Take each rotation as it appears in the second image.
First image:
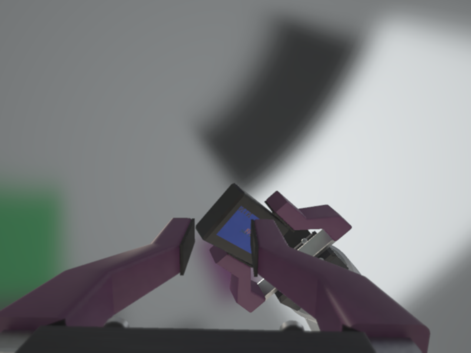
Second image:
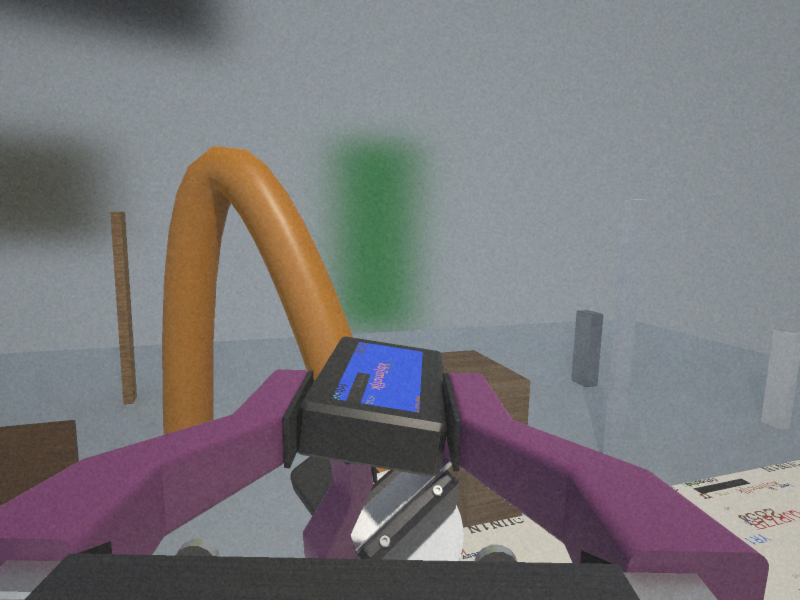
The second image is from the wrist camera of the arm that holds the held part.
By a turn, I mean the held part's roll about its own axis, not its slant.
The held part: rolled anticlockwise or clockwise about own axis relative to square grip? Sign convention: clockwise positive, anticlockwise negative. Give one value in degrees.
+7
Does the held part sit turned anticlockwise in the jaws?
No
